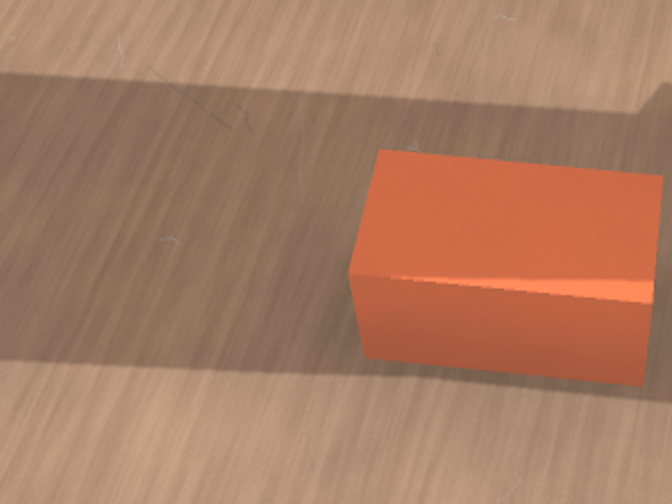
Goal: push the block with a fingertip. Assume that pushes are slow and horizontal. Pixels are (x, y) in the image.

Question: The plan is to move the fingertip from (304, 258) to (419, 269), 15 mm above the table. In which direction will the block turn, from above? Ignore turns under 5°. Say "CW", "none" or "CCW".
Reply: none
